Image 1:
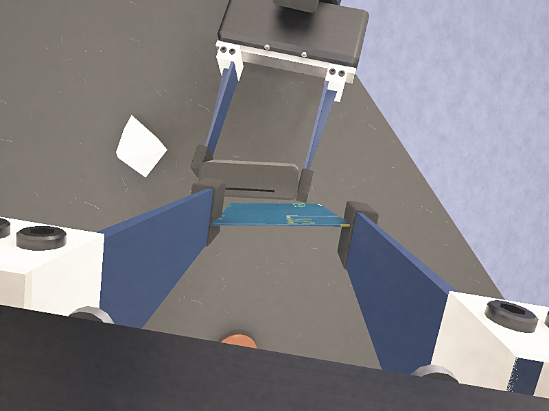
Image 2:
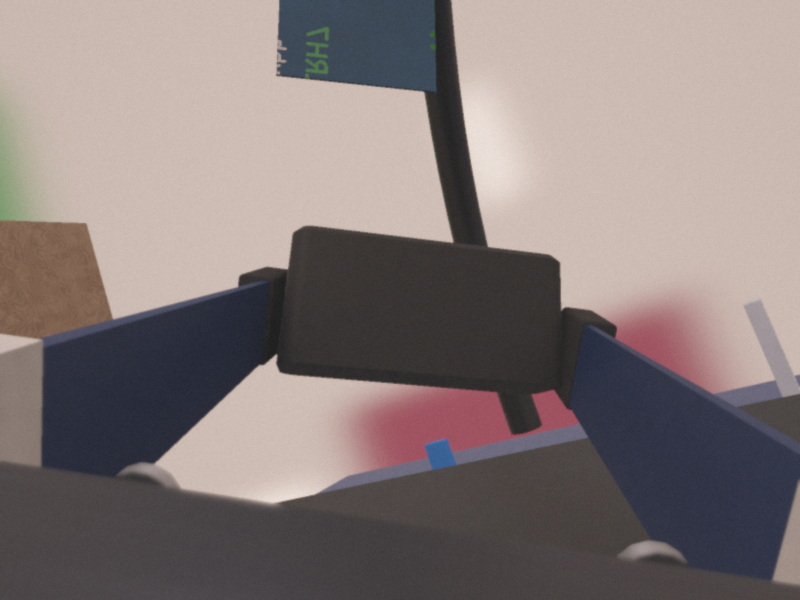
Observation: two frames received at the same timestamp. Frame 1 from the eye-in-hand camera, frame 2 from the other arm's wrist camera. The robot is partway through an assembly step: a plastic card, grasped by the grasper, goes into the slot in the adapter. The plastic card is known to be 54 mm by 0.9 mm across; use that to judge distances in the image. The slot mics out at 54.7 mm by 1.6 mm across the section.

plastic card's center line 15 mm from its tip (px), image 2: [358, 44]

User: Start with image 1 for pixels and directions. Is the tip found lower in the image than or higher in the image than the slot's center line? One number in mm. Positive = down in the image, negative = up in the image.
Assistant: +1
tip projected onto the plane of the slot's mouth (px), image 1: [279, 190]

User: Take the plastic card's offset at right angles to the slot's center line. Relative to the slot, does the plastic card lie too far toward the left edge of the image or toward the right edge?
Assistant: It lies too far toward the right edge.

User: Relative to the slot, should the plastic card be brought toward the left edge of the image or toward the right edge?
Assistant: It should be brought toward the left edge.

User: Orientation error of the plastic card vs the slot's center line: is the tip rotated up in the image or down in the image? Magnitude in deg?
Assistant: 4° down

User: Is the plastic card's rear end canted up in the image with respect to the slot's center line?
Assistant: yes
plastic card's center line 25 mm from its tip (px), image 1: [276, 208]
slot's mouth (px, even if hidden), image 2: [439, 263]
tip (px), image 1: [275, 203]

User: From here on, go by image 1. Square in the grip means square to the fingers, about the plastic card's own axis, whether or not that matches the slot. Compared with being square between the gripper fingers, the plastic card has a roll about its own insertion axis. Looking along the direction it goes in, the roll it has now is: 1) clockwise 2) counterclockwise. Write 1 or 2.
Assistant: 2

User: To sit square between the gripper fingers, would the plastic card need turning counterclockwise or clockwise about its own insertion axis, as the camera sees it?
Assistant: Clockwise
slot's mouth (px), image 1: [239, 189]
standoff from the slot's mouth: 60 mm
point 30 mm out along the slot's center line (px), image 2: [443, 177]

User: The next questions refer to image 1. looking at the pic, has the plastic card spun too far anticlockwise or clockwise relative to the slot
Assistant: anticlockwise

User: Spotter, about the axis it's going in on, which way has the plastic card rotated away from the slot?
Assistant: Counterclockwise
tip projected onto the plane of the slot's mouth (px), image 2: [341, 251]

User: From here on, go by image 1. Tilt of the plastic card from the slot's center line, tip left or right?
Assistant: left
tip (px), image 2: [358, 84]
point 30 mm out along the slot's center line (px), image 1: [233, 194]
